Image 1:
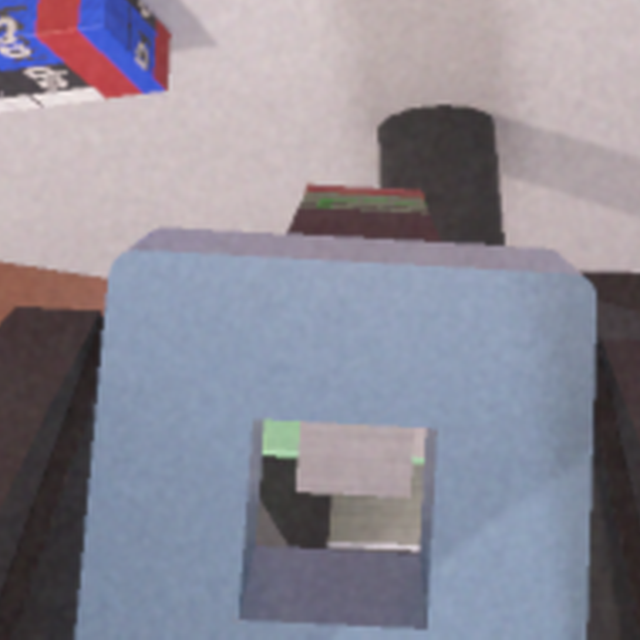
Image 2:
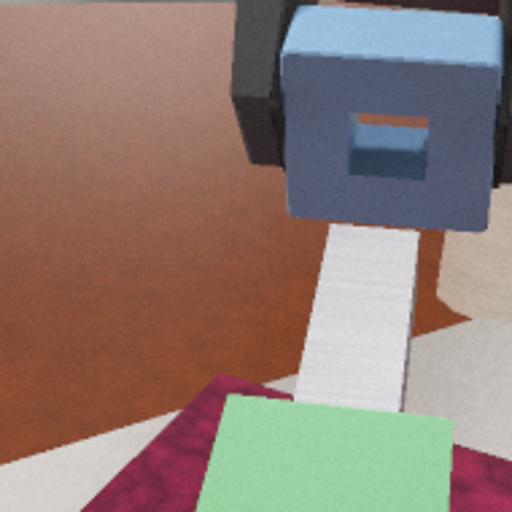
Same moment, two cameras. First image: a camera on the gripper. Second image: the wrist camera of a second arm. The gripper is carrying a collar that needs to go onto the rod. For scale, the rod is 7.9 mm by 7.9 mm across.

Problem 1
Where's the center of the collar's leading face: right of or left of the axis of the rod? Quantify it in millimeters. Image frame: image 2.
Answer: Left, 0.4 mm
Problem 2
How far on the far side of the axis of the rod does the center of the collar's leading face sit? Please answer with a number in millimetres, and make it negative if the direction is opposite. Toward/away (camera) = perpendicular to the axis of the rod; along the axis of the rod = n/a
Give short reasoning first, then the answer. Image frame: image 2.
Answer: Image 2: leading end at (387, 147), rod at (374, 260)
Image 1: leading end at (342, 462), rod at (356, 433)
Let g be the gap along the axis, d the offset away from image 2's camera, and s the offset to the right in image 2
s ≈ -0.4 mm
In image 2 it looks 12.3 mm out along the axis: 0.69 g - 0.72 d = 12.3
In image 1 it looks 1.4 mm out along the axis: 0.24 g - 0.97 d - 0.06 s = 1.4
Solving: g = 22.0 mm, d = 4.0 mm
=> 4.0
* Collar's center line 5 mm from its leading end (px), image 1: (341, 491)
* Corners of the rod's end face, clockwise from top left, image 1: (303, 370), (417, 376), (410, 497), (295, 491)
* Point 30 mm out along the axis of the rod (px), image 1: (353, 605)
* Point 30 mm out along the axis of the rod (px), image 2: (403, 76)
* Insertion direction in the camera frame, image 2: [-0.15, 0.56, -0.82]
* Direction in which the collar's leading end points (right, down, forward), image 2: [-0.15, 0.55, -0.82]
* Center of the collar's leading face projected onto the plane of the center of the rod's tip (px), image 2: (364, 291)
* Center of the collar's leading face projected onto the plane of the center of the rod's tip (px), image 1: (347, 370)
